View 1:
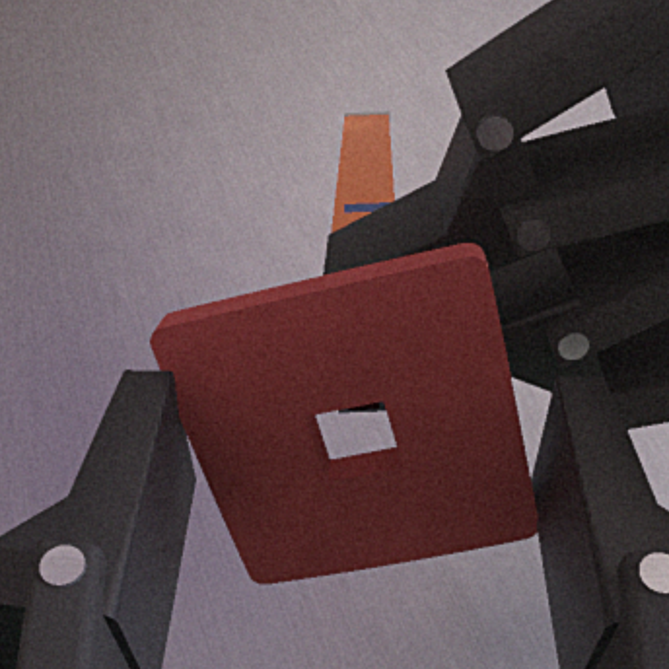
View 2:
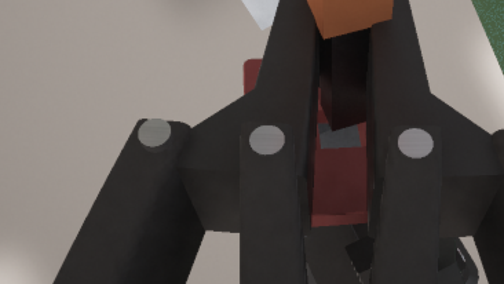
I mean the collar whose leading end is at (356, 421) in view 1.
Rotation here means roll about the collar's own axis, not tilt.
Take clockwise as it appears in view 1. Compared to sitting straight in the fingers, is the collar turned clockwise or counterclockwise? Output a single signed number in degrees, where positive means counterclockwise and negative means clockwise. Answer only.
+15
